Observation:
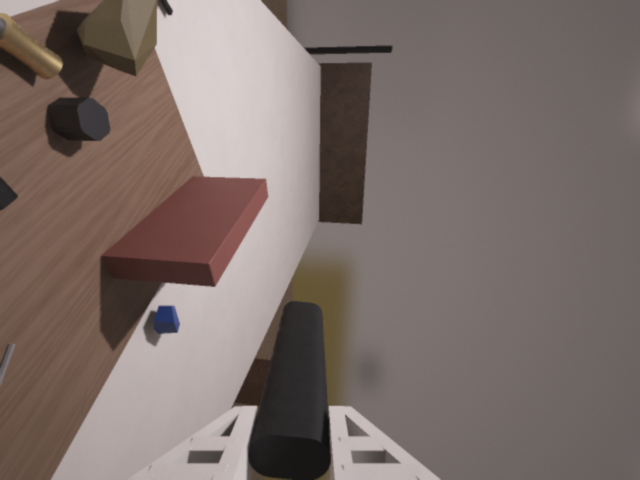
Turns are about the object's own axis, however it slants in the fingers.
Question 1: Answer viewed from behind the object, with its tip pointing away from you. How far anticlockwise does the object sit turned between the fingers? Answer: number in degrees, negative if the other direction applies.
-7
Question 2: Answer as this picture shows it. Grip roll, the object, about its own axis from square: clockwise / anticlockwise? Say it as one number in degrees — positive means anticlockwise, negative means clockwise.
-7
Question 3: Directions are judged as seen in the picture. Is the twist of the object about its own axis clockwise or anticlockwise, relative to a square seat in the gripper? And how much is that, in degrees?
7° clockwise
